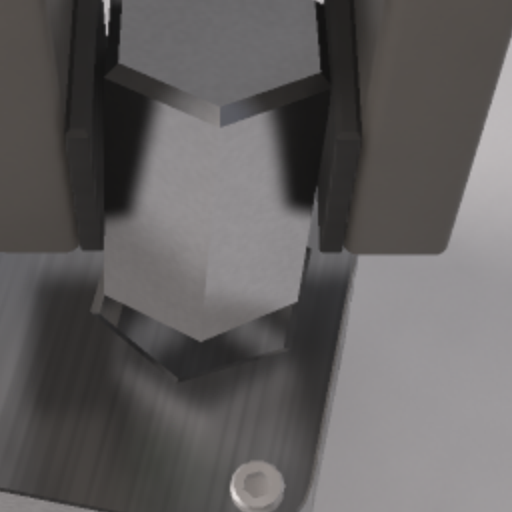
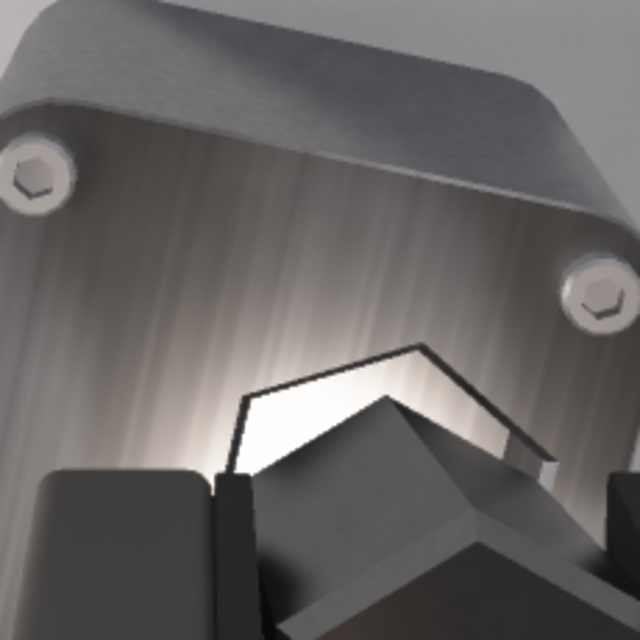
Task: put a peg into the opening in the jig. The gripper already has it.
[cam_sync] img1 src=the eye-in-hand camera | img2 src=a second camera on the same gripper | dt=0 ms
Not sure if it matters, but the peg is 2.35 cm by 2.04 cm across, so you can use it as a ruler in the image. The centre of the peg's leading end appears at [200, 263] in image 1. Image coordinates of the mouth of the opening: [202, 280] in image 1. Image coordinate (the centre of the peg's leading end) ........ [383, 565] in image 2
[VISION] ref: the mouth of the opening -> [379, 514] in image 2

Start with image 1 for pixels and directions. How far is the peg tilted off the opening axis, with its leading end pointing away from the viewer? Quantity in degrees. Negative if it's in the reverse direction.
-11
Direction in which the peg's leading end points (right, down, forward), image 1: [-0.07, 0.66, 0.75]

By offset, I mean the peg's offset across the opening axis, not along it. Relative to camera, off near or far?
Near

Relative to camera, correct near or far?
Far
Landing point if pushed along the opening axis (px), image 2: [377, 528]
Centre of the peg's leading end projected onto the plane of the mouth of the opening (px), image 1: [201, 288]
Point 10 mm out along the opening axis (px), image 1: [200, 233]
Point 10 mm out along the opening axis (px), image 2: [391, 584]

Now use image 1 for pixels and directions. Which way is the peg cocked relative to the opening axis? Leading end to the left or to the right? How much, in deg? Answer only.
Left, 4°

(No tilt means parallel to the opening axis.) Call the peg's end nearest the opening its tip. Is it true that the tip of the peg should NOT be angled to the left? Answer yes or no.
yes
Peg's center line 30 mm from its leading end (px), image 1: [218, 48]
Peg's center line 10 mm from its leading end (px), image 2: [408, 611]

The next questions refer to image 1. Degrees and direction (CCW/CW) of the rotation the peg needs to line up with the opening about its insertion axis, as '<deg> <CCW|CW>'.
12 CW

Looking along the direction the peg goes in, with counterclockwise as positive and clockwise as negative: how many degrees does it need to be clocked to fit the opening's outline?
-12°
